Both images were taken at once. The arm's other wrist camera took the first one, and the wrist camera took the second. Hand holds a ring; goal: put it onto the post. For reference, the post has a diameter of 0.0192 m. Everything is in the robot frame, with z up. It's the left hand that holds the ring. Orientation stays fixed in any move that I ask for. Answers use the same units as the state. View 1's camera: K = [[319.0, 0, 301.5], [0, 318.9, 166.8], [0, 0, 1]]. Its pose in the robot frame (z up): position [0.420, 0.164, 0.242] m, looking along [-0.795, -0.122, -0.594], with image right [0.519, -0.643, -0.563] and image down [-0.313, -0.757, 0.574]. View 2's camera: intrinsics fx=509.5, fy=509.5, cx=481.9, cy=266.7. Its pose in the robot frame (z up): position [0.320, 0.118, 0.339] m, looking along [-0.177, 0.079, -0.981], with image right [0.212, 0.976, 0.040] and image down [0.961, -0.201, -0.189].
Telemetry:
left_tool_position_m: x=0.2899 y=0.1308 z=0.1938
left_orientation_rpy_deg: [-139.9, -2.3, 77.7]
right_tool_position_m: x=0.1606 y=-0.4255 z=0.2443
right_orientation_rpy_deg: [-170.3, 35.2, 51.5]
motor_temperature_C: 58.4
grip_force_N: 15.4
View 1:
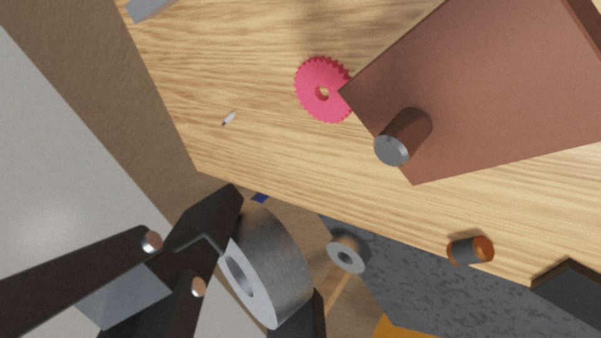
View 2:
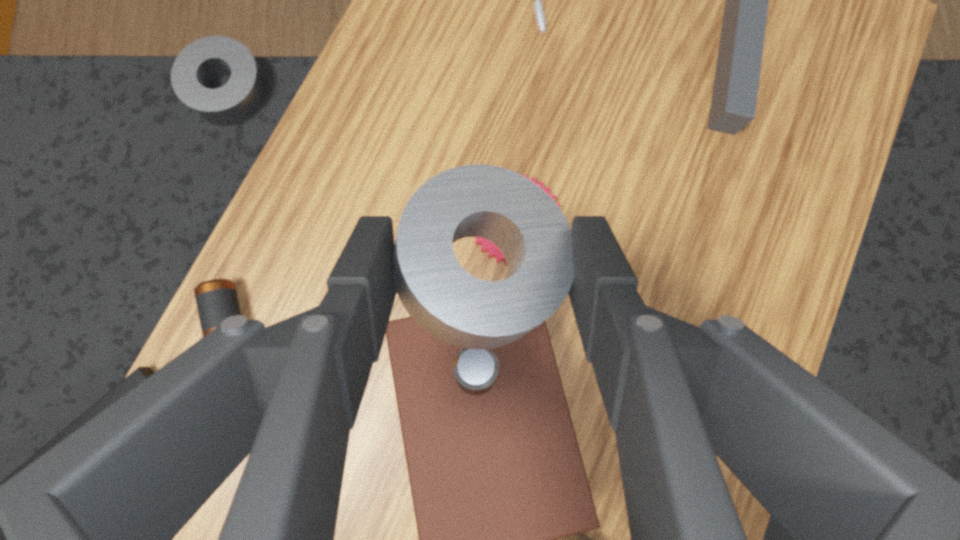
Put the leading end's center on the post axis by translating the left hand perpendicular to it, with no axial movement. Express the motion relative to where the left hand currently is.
x=0.0192 y=-0.0042 z=0.0028

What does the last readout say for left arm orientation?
[-139.9, -2.3, 77.7]

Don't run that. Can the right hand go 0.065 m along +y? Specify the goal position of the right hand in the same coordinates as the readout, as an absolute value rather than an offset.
x=0.1606 y=-0.3605 z=0.2443
